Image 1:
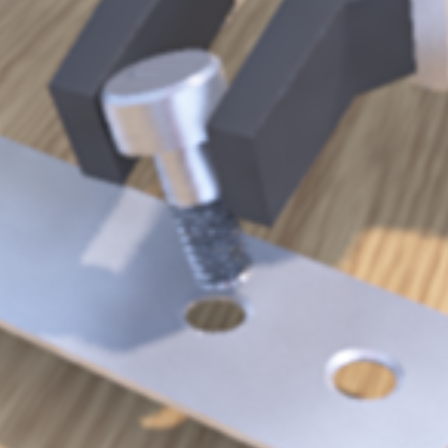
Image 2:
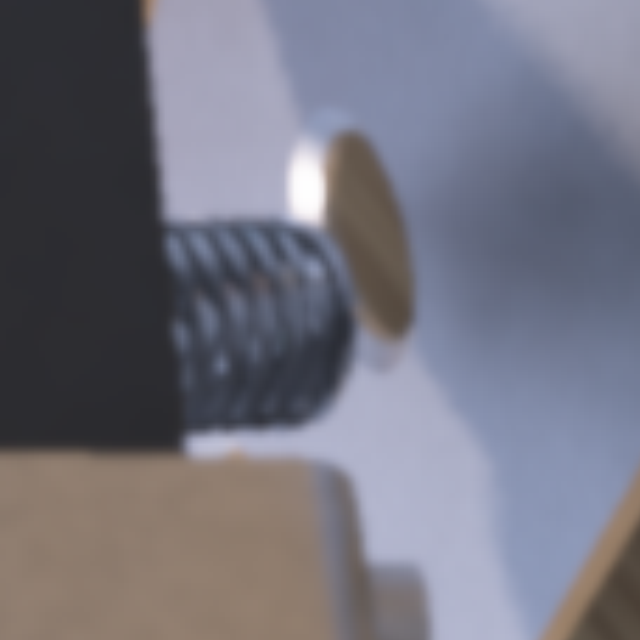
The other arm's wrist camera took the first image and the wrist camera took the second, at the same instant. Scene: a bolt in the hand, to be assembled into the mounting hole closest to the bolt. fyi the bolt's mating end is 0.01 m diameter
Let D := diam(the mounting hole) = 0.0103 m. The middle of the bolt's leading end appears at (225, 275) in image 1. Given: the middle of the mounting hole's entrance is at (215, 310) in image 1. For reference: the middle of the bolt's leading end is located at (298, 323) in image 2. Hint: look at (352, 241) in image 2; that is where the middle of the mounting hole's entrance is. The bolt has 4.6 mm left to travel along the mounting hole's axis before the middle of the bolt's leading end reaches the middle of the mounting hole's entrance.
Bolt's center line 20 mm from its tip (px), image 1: (189, 166)
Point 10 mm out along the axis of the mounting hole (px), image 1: (213, 260)
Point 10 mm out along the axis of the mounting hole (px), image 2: (156, 291)
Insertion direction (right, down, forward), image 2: [0.94, -0.25, 0.22]
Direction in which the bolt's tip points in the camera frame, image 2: [0.89, -0.06, 0.46]
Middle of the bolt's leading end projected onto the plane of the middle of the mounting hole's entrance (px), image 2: (388, 300)
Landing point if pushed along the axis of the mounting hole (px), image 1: (226, 297)

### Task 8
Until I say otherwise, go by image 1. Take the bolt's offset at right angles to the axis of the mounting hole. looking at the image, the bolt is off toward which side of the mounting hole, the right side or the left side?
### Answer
the right side

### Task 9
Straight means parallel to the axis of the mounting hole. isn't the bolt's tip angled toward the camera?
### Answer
yes

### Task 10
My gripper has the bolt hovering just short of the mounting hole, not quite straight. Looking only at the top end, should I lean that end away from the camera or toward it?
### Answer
Toward the camera.

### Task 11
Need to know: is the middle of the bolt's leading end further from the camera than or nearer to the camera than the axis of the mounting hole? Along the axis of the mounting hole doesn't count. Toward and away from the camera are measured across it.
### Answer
Further

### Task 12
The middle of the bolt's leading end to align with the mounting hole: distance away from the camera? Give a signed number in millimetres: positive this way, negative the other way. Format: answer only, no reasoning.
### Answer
-3.5

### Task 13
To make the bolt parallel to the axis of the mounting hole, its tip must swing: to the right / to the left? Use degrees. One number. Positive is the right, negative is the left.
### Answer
-15

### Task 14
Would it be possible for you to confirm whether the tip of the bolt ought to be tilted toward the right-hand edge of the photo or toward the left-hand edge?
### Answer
It ought to be tilted toward the left-hand edge.

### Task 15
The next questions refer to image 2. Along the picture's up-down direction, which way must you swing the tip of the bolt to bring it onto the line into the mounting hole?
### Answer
Upward
